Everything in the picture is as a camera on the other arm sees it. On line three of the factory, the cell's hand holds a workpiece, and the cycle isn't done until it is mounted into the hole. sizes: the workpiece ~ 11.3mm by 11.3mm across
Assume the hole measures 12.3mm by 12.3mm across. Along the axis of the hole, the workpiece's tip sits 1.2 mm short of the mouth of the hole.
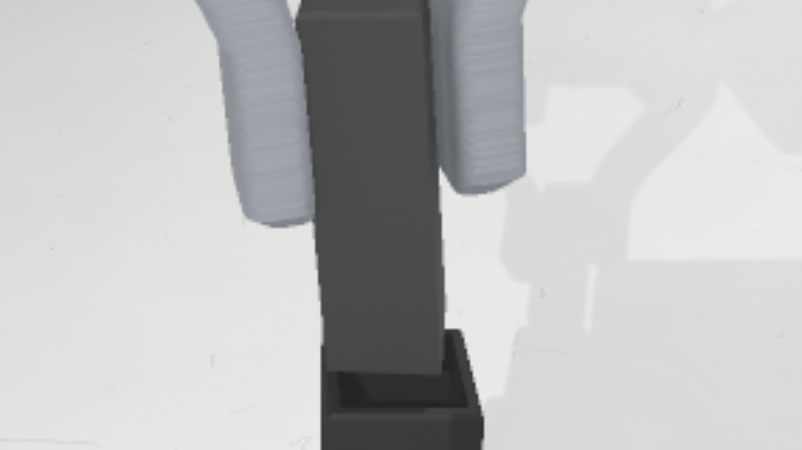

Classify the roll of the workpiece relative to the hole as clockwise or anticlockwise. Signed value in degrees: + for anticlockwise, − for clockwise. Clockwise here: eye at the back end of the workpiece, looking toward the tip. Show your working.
Across its tip, its midline runs from (338,338) to (439,341)
Matched to the hole, that would run from (337,343) to (438,335)
So it's rolled about 10° clockwise
=> -10
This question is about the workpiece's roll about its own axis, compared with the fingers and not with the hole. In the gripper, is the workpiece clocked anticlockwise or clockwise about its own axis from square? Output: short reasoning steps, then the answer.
Across its tip, its midline runs from (338,338) to (439,341)
Square in the fingers, that would run from (339,348) to (437,330)
So it's rolled about 19° clockwise
=> clockwise
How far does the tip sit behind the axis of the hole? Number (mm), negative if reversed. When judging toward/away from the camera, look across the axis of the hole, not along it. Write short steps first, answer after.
Tip at (388,339), hole at (398,369)
Gap along the axis ≈ 1.2 mm
Pushed straight in, it lands at (388,350)
Its miss has a component of 18.3 px away from the viewer
Scale that way ≈ 5.85 px/mm
Offset = 18.3 / 5.85 = 3.1 mm
=> 3.1
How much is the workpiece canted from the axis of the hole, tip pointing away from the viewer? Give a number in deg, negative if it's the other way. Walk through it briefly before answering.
If it were straight, the workpiece would be seen about 57° from end-on
It's seen about 53° from end-on
Its back end leans 57 - 53 = 4° toward the viewer, so its tip points away from the viewer
=> 4
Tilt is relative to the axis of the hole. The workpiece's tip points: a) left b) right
b
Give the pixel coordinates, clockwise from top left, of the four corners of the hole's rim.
(334,333), (451,333), (469,408), (340,408)
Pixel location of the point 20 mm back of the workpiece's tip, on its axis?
(376,168)
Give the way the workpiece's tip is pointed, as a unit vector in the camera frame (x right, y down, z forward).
[0.09, 0.94, 0.33]
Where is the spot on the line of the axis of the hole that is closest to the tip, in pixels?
(398,358)
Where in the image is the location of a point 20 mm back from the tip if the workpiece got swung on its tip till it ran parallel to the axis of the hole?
(393,161)
